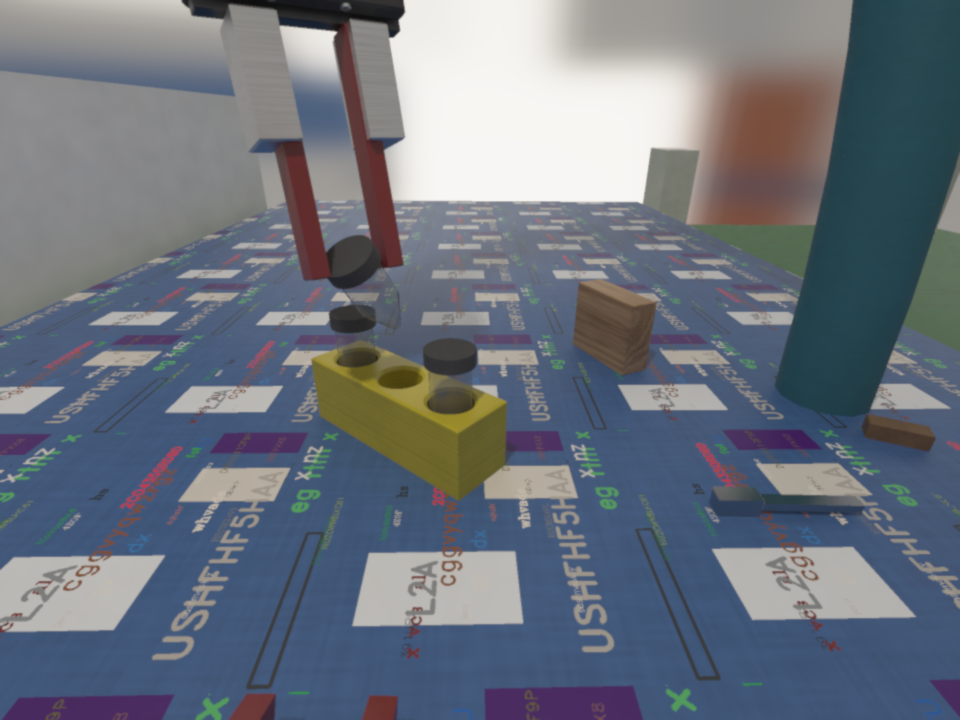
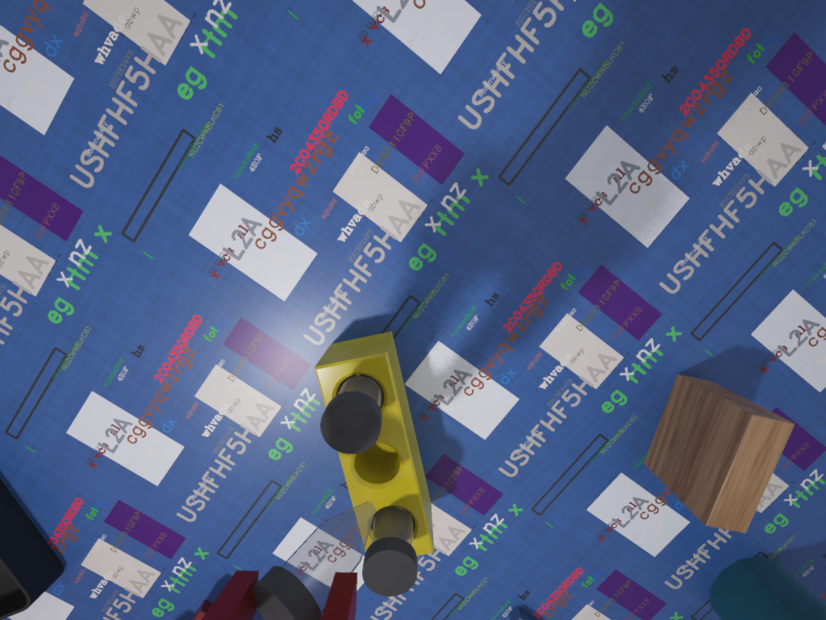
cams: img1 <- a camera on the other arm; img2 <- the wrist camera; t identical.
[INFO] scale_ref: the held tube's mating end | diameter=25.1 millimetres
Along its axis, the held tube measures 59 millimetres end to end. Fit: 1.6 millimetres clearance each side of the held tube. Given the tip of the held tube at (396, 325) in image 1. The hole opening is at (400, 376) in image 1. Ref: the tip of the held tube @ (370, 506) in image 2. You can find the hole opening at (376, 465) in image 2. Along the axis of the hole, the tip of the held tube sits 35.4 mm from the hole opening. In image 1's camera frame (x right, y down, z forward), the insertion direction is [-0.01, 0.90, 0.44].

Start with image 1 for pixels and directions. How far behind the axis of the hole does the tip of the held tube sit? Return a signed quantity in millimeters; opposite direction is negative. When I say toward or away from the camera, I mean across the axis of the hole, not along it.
0
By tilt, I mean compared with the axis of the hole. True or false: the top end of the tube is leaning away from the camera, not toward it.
False
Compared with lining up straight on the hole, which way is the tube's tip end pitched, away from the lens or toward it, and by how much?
Away from the lens, 25°
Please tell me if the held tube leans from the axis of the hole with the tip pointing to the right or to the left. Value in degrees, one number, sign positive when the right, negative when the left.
23
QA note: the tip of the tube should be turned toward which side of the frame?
Left
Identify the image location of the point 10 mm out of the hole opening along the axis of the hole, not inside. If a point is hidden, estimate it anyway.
(399, 362)
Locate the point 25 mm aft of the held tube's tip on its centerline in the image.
(377, 298)
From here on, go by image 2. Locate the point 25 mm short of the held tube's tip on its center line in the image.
(337, 546)
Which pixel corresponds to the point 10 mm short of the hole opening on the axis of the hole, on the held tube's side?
(375, 475)
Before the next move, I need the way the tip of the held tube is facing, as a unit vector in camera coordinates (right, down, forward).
[0.51, -0.33, 0.79]
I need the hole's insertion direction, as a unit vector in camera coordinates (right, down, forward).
[-0.02, -0.20, 0.98]
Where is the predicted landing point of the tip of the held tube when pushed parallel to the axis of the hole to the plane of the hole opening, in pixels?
(376, 465)
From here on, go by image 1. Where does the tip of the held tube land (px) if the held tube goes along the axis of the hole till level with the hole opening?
(400, 376)
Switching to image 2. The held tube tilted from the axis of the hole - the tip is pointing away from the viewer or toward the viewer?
Toward
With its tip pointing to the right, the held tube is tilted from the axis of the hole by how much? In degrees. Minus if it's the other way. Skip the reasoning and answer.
30
